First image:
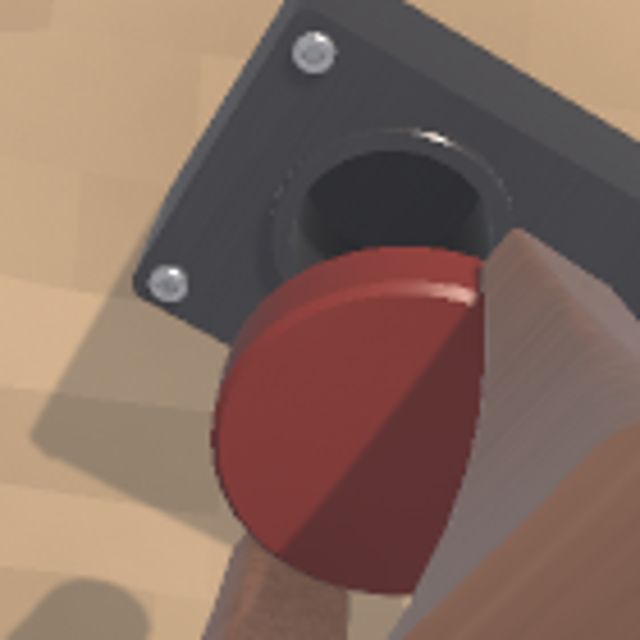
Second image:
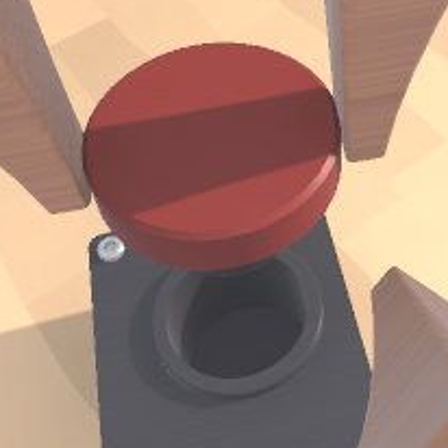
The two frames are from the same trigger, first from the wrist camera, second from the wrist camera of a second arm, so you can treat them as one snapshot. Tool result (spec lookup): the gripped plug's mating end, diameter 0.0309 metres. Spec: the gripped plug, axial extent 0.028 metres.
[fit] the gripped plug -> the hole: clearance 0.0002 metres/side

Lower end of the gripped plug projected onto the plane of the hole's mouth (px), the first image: (402, 224)
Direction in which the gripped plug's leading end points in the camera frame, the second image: [0.03, 0.66, 0.75]
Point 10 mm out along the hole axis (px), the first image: (391, 274)
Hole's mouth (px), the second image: (236, 310)
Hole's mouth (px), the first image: (392, 243)

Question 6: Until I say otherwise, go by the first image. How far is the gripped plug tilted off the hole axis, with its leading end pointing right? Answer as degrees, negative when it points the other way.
-1
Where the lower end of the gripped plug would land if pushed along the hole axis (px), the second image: (252, 305)
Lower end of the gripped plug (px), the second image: (230, 223)
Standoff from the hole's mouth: 32.5 mm
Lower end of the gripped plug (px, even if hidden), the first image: (401, 333)
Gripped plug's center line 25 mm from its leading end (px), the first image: (404, 439)

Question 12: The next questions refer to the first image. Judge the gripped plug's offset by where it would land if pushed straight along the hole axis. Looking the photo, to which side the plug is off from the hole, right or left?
Right

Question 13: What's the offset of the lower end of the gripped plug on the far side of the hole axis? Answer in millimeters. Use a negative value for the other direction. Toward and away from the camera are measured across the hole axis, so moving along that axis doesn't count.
-3.4

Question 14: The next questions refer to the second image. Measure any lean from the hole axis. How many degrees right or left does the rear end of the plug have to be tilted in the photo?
2° left.

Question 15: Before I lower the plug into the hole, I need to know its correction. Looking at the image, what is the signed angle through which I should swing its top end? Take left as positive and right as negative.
2°

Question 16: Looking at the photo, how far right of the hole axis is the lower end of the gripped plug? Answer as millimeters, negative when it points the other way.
3.7

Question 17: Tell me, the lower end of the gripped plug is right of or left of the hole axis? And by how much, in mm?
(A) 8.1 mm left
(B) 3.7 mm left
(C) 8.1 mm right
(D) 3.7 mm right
D
